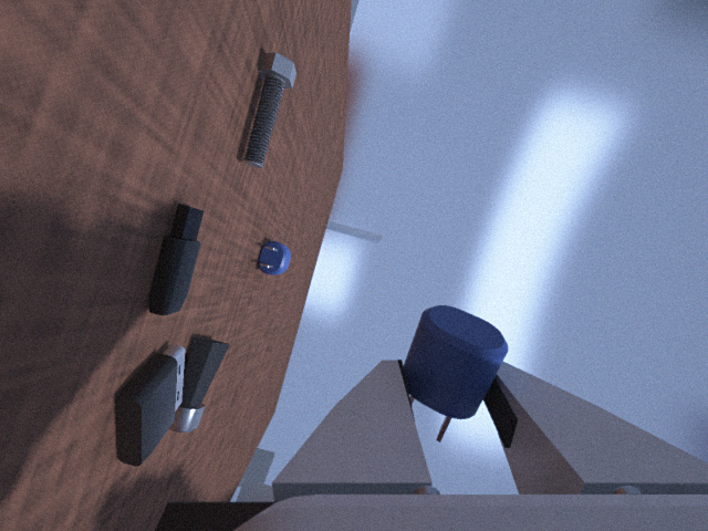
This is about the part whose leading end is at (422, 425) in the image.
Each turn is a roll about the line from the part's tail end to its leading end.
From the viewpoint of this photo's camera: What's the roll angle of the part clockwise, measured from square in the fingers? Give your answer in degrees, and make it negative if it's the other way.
+29
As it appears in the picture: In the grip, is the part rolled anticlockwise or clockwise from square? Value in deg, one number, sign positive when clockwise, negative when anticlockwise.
+29
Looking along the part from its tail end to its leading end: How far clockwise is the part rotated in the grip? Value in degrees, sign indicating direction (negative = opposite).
+29
